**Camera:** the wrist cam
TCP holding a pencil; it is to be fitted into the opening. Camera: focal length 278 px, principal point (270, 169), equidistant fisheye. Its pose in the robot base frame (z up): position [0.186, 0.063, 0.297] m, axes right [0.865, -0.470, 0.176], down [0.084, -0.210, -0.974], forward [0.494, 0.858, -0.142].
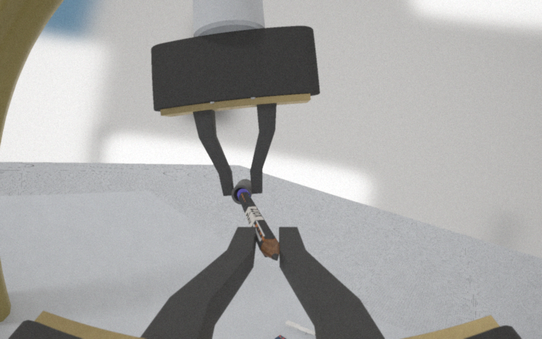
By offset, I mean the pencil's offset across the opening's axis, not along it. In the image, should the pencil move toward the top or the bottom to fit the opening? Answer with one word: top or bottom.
bottom

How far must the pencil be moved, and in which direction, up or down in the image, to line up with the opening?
1 mm down

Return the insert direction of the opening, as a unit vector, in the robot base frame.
[0.49, 0.87, -0.03]

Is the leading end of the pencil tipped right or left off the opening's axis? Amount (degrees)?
Left, 11.9 deg

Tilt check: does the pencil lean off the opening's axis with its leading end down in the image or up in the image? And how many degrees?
Down, 0.3 deg

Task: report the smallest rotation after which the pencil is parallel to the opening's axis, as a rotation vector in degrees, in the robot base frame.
[2, -1, -12]

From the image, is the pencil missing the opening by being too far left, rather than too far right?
No

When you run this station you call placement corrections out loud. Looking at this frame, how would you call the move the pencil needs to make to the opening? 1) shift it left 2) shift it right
1

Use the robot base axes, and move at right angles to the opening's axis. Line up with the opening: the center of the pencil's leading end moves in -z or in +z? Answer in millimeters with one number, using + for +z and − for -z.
-2
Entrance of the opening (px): (241, 194)
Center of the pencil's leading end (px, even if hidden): (243, 194)
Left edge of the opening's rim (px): (233, 194)
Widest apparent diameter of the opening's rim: 15 px
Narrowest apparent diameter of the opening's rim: 14 px
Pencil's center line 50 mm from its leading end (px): (250, 209)
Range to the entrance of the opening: 23.4 cm
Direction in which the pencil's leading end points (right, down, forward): [-0.20, -0.11, 0.97]

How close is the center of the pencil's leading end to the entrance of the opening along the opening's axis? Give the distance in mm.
Unclear from nearly end-on: roughly 0 to 15 mm. A side view would settle it.
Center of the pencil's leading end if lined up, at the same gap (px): (240, 195)
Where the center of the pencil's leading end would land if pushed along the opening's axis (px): (243, 193)
